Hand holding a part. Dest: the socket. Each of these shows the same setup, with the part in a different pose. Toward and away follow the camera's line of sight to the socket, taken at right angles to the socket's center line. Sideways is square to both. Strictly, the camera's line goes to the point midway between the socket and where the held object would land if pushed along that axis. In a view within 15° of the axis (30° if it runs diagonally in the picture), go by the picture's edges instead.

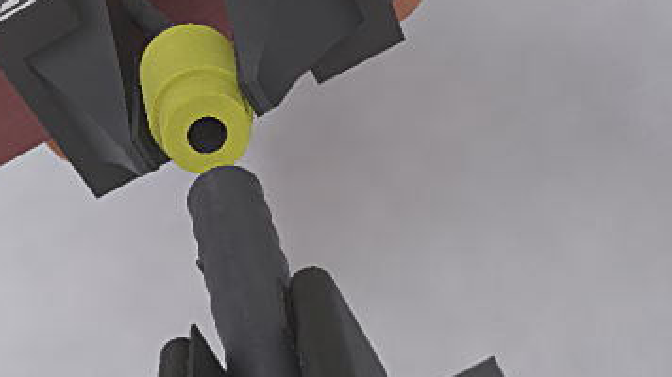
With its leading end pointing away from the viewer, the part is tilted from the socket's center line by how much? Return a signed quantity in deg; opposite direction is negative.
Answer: 0.0
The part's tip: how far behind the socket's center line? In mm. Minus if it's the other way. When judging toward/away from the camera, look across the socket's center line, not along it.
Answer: 0.0
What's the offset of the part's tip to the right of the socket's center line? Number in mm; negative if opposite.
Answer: 0.0

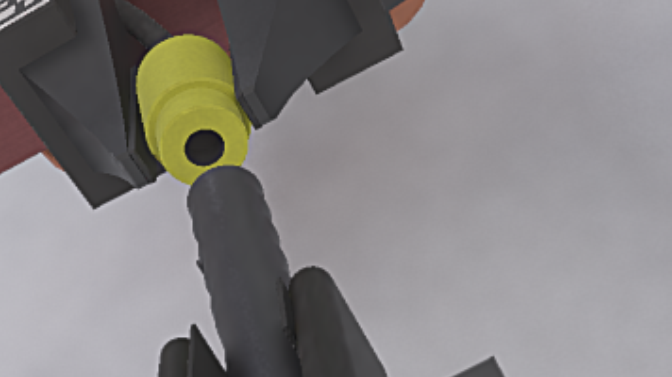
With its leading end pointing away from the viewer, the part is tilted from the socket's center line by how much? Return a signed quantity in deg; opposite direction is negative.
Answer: 0.0
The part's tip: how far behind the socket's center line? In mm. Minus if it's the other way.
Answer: -0.8
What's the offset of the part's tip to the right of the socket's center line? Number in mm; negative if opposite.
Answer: 0.8

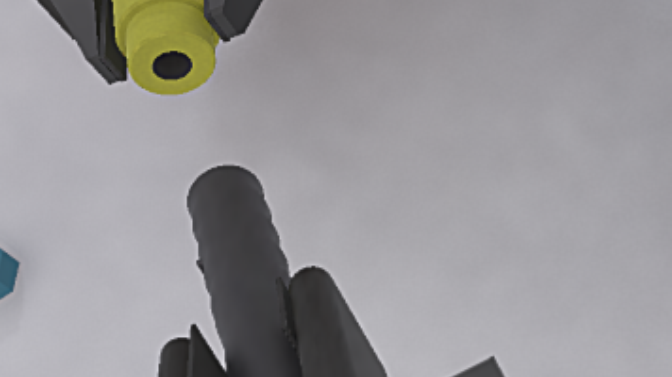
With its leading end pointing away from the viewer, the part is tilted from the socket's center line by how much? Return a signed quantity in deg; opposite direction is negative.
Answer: 22.1
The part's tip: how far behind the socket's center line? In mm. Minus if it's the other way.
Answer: -1.6
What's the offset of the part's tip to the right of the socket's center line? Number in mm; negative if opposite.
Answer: 5.0

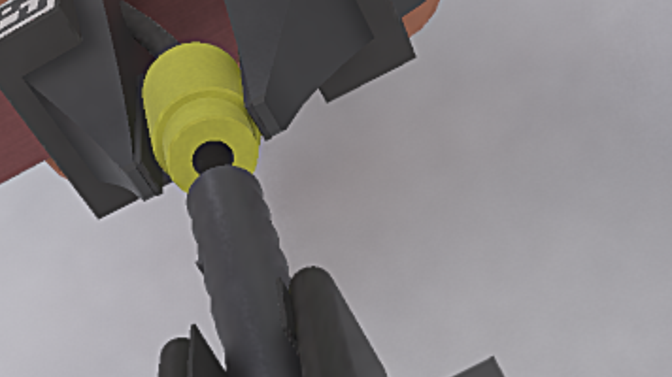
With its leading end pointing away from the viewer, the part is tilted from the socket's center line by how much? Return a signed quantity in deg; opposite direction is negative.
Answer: 0.0
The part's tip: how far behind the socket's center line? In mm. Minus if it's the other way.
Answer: 0.1
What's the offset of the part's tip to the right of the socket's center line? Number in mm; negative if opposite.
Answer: 0.0

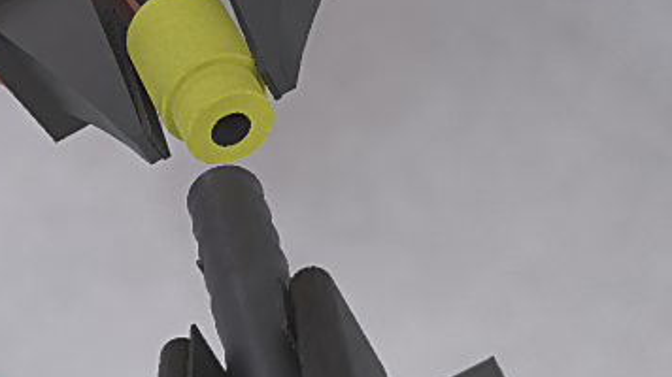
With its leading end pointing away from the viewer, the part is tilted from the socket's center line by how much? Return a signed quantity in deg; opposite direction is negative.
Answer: 19.0
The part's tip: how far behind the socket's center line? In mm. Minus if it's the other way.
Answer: 0.3
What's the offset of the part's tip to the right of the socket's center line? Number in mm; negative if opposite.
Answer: -4.8

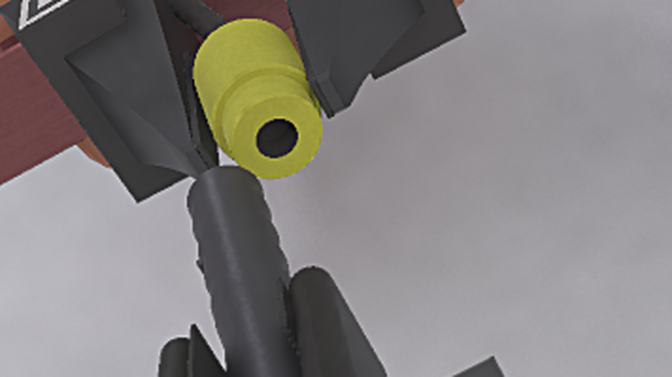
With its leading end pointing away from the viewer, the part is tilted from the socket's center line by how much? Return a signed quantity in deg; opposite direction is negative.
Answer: 1.4
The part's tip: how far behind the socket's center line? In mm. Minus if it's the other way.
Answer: 1.3
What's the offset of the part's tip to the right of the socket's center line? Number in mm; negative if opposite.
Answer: -9.6
